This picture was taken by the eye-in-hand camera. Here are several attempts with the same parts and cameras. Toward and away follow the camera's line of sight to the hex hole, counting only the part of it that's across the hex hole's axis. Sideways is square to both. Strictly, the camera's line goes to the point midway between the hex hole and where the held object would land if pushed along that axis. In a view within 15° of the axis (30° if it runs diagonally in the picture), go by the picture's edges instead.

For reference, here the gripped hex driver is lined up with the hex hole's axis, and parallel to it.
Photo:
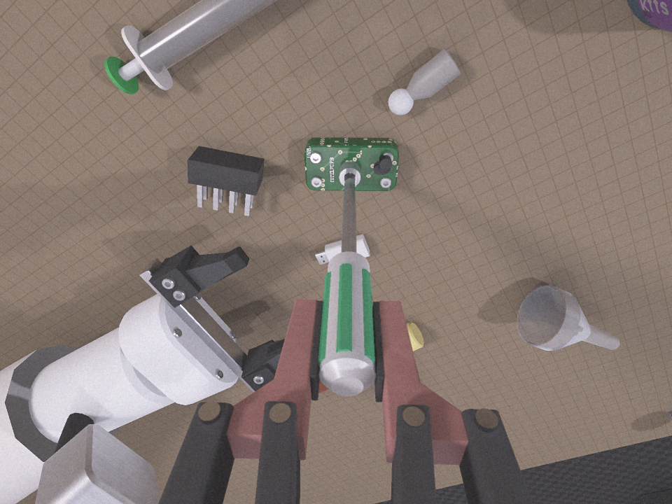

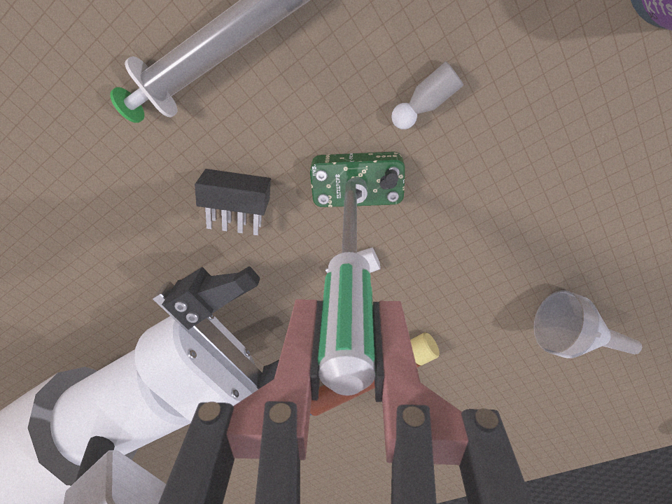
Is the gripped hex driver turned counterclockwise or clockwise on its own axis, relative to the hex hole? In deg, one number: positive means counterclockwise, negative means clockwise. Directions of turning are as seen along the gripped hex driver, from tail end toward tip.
-3
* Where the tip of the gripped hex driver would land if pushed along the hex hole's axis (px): (350, 185)
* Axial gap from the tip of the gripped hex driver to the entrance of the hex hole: 0 mm

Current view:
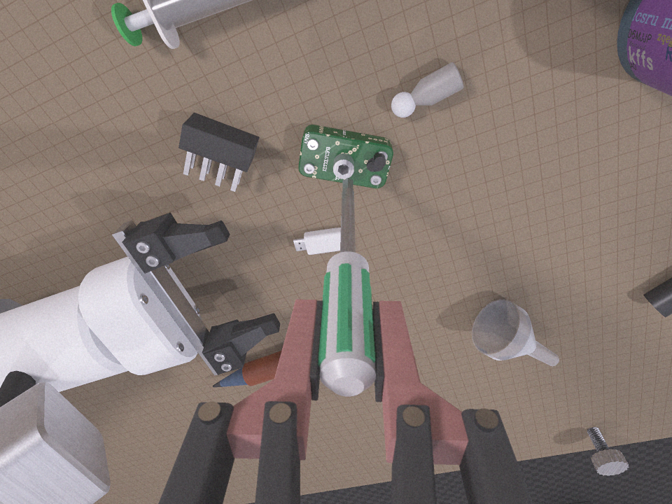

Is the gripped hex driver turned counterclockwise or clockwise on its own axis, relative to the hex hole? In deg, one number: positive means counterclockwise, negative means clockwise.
10
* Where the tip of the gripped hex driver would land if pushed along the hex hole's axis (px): (347, 172)
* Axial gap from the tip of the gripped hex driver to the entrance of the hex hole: 11 mm

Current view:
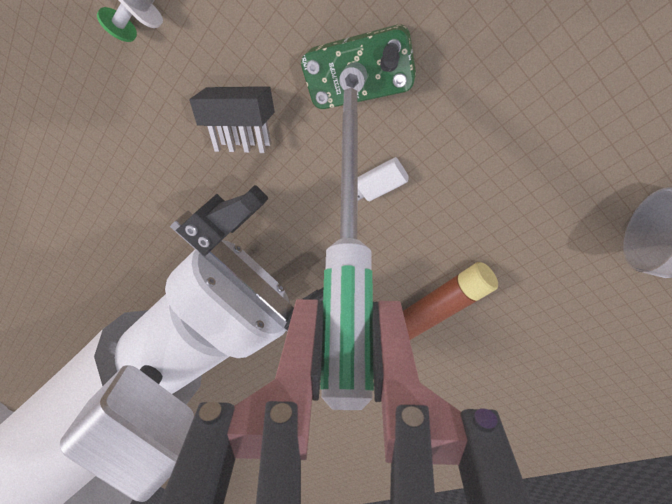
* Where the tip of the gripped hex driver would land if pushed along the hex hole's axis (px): (358, 78)
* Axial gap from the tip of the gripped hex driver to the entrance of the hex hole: 16 mm

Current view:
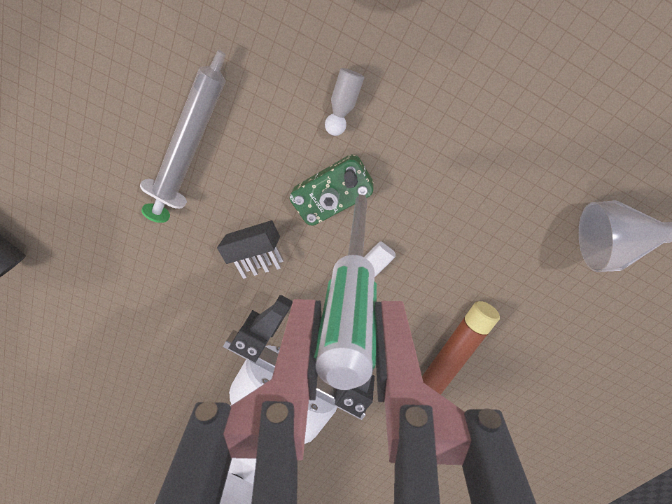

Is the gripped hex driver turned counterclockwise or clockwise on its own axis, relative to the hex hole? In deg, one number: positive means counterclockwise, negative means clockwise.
-9
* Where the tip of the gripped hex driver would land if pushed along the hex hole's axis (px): (363, 179)
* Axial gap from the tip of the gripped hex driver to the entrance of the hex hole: 25 mm

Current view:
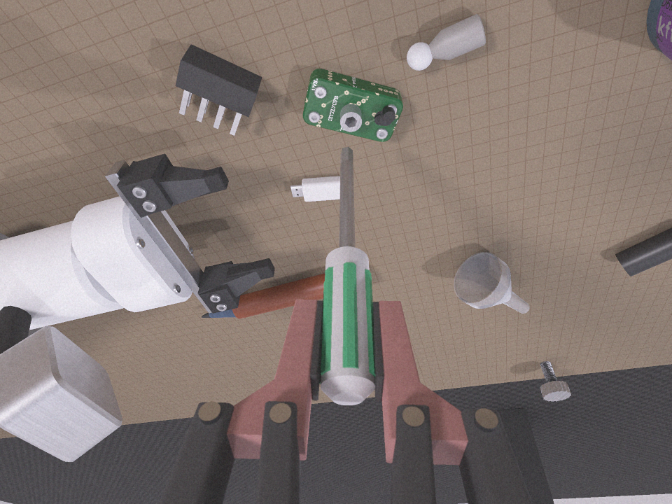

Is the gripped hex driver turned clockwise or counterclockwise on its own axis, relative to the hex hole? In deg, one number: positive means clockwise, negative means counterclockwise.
-2
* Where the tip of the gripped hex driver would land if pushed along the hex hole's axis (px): (346, 126)
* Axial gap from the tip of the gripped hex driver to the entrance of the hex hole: 20 mm

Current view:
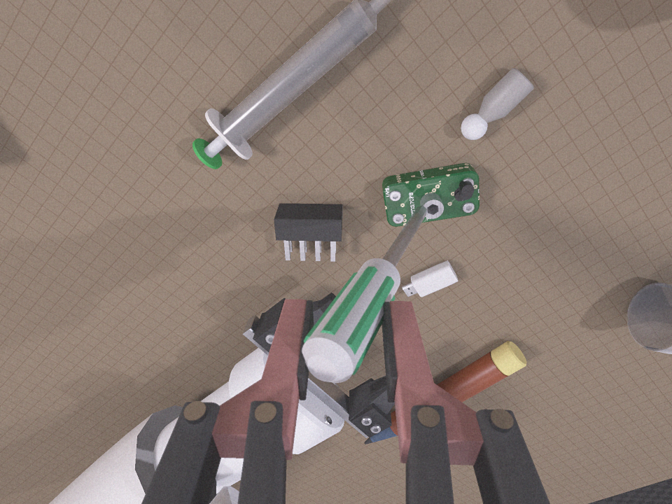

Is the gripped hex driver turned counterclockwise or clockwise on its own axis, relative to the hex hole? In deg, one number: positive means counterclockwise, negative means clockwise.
-11
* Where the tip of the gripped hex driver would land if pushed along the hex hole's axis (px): (420, 206)
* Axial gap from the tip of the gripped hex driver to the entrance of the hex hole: 4 mm

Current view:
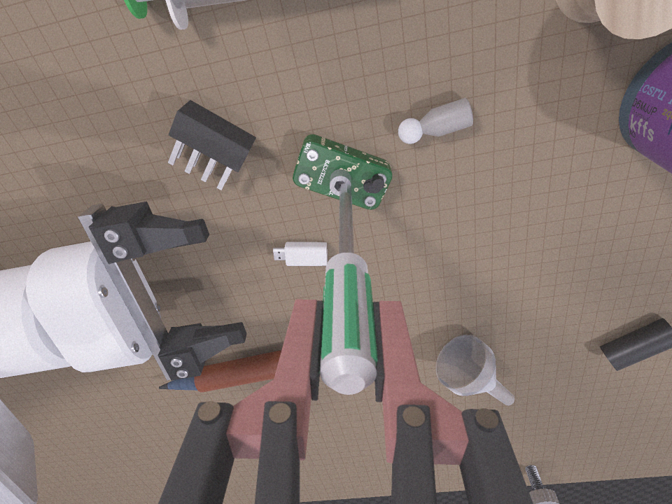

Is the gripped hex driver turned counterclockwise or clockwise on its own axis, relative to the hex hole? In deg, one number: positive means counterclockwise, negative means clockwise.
4
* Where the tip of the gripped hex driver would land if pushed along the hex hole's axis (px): (345, 187)
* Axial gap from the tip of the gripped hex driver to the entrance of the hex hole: 0 mm
